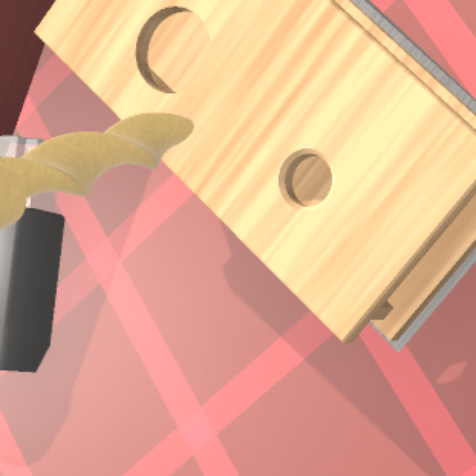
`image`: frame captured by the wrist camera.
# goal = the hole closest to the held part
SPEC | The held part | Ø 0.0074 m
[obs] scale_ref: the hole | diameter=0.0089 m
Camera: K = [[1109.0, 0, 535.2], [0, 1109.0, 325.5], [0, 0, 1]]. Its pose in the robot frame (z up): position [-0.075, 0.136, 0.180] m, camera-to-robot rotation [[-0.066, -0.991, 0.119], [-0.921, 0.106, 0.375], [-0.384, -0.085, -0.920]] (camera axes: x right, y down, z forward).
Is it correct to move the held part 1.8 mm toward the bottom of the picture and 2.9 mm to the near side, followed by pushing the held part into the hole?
Not yet. Swing the held part's back end 14 degrees toward the top of the picture and 14 degrees to the far side, pivoting on its leading end. Then make that move, and slide it straight in.

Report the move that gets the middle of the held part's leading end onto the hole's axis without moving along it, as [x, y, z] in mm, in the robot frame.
[-2.7, -2.1, -0.5]

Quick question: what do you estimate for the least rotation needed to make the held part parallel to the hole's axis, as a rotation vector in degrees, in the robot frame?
[-8, 18, 1]

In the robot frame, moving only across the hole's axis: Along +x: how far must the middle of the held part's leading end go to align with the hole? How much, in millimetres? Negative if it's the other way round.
-2.7

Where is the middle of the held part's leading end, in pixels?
(171, 133)

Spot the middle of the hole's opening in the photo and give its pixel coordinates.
(306, 179)

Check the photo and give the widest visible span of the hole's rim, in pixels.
53

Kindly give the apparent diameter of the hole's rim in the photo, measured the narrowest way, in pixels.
47

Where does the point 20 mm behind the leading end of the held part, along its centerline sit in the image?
(101, 156)

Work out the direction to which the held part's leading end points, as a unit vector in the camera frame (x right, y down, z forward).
[0.11, -0.30, 0.95]

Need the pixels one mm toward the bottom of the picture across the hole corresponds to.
6.0

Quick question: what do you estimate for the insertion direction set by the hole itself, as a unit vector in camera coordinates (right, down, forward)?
[0.29, -0.01, 0.96]

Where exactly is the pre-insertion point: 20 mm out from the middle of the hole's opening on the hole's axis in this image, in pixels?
(241, 164)

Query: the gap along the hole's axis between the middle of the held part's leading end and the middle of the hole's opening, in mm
34.1

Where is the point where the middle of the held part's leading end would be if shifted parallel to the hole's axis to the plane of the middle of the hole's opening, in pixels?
(293, 165)

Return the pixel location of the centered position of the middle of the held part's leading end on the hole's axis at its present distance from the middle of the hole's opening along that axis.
(186, 151)
